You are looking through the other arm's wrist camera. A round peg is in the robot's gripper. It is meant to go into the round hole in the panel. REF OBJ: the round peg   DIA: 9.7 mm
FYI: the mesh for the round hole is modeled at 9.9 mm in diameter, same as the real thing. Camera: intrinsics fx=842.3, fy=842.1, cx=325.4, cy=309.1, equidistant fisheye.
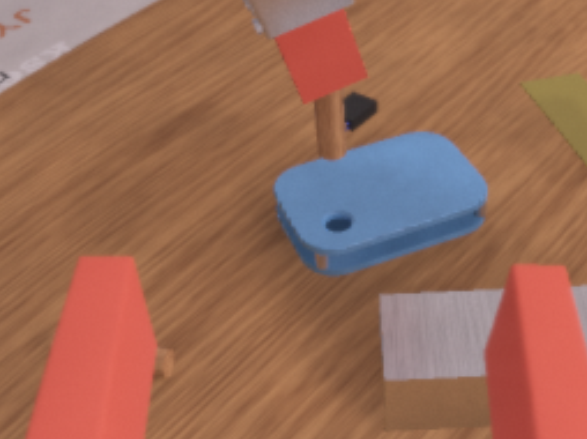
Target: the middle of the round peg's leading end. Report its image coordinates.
(332, 151)
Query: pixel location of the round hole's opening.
(337, 220)
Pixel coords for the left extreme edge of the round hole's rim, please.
(324, 221)
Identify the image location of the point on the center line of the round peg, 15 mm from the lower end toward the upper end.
(329, 115)
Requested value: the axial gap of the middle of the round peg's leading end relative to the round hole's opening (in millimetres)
31.4
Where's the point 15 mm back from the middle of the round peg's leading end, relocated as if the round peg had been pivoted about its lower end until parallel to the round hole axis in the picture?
(329, 115)
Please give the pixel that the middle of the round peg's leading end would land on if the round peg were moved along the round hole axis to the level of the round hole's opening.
(337, 220)
